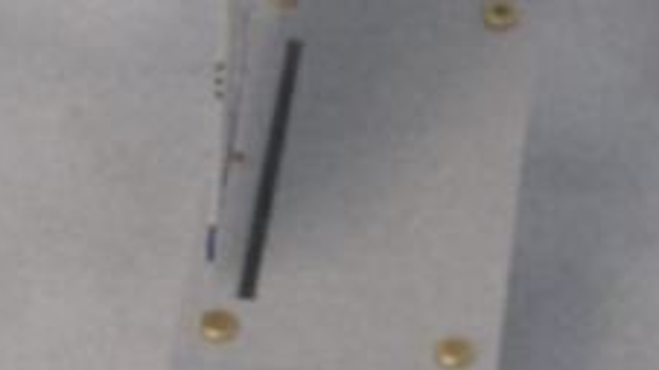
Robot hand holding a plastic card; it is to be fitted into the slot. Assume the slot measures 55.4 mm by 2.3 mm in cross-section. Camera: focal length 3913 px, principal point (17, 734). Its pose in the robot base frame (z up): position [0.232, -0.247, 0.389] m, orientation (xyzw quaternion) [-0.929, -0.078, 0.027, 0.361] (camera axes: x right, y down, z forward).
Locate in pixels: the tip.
(231, 131)
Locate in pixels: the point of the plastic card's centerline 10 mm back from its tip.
(235, 71)
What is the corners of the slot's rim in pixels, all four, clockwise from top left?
(287, 35), (303, 37), (254, 296), (237, 294)
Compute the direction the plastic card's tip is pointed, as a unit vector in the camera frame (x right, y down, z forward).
[-0.01, 0.67, 0.74]
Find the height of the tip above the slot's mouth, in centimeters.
0.43
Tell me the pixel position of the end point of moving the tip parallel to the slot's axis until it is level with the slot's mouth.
(230, 156)
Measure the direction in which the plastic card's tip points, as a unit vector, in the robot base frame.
[0.00, 0.00, -1.00]
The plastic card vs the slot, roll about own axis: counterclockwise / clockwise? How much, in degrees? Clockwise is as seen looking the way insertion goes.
1 degree counterclockwise
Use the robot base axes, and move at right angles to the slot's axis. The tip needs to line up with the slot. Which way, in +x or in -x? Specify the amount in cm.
0.56 cm +x
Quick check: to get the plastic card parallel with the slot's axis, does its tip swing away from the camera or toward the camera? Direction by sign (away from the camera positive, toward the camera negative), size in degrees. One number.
0
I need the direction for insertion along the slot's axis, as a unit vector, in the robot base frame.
[0.00, 0.00, -1.00]
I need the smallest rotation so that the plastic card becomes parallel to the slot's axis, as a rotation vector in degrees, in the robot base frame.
[0, 0, 0]
